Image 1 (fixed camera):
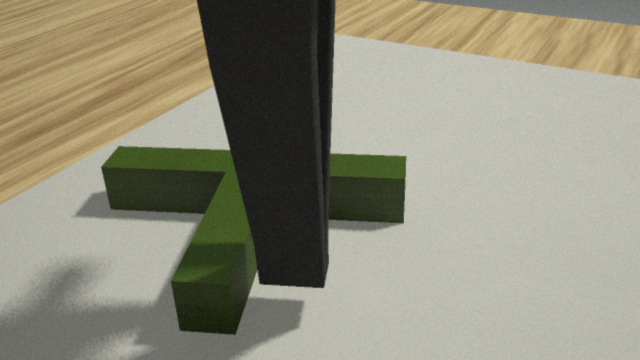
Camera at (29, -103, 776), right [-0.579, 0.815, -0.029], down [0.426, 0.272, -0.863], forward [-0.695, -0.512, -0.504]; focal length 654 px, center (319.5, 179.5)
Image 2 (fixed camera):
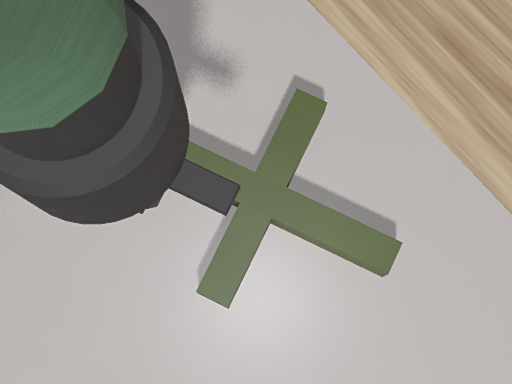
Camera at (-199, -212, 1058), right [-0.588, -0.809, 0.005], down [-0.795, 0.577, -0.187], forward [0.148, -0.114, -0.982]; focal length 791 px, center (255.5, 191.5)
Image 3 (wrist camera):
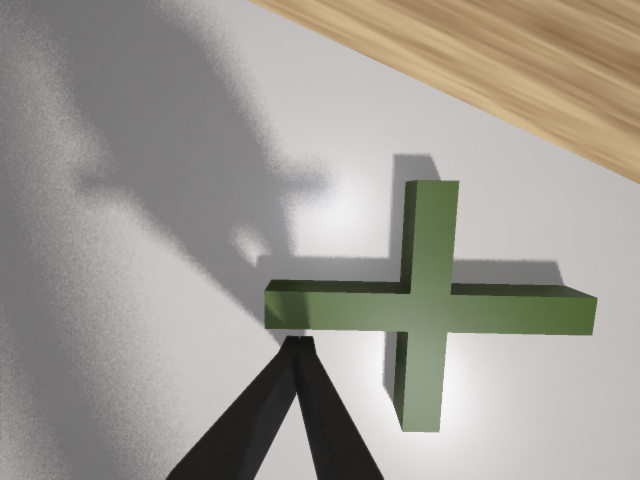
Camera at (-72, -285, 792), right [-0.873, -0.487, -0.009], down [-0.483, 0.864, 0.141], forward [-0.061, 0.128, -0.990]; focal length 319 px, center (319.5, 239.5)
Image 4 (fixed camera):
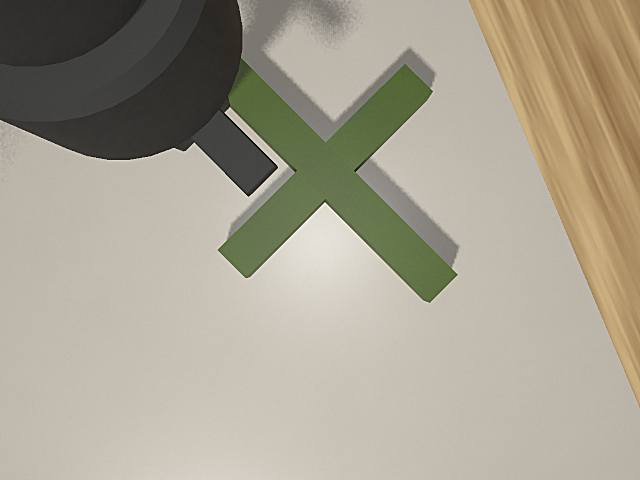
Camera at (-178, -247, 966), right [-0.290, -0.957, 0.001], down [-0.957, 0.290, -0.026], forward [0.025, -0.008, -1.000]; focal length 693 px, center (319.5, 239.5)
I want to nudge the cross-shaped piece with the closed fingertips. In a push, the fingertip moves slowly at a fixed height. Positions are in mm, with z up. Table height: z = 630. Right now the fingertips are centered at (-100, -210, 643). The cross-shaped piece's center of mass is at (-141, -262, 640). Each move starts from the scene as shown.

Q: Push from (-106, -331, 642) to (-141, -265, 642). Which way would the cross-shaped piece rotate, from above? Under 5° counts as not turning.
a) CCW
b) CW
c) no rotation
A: c

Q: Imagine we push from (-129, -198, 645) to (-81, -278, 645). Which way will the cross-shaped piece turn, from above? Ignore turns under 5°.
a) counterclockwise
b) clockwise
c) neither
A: b

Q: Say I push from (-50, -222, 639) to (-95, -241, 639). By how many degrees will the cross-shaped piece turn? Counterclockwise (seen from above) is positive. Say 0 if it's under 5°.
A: 0

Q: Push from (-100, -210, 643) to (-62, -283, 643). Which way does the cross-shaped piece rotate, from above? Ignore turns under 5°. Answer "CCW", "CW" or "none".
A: CW

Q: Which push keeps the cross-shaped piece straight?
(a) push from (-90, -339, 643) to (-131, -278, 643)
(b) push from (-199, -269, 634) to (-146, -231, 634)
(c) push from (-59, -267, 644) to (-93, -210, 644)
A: (a)

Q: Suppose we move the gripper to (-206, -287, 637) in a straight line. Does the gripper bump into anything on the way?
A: Yes

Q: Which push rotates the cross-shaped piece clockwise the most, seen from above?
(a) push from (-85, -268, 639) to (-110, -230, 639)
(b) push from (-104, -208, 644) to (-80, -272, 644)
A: (b)

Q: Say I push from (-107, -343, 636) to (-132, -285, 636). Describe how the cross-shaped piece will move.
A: It slides along with almost no turn.

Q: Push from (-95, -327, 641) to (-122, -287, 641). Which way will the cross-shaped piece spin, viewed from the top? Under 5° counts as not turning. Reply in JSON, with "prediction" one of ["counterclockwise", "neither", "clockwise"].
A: {"prediction": "neither"}

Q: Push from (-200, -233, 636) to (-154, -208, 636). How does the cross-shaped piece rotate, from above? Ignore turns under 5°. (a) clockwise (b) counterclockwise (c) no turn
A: a
